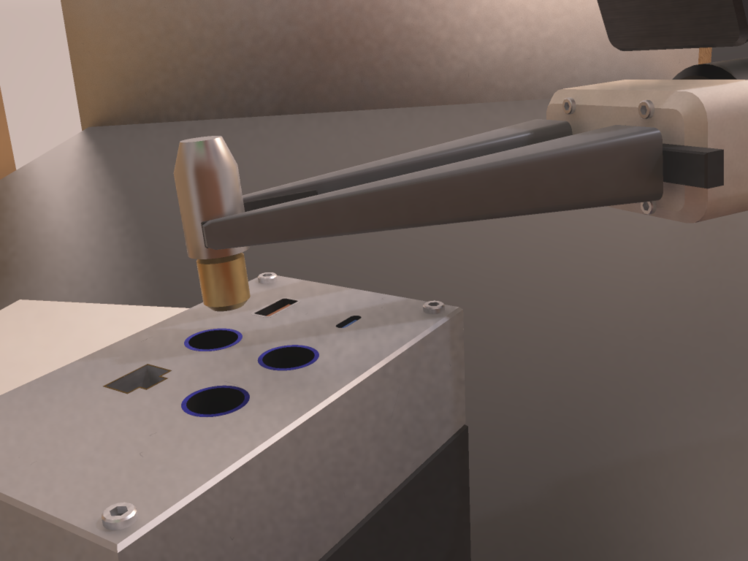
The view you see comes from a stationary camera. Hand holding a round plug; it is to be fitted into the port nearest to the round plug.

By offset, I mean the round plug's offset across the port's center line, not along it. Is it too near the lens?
No
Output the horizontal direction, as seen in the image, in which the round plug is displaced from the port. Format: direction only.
right
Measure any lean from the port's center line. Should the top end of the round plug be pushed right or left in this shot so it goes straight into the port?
Right.
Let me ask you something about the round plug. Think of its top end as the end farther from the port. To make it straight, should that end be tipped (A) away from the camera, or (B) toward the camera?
B
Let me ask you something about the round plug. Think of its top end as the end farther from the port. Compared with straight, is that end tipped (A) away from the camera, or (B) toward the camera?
A
